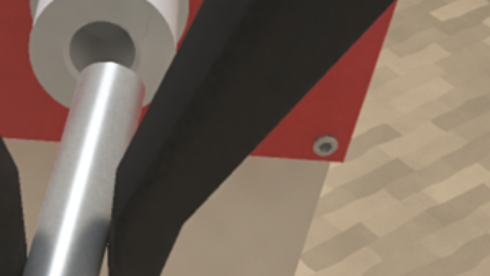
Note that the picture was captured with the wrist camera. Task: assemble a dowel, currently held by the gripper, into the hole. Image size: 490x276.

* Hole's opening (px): (101, 55)
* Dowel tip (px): (111, 86)
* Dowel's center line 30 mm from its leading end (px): (72, 231)
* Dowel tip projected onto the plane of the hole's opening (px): (115, 56)
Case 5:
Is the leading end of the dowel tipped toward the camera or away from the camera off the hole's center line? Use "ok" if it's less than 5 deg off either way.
Toward
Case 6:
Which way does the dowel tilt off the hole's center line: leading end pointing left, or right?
Right
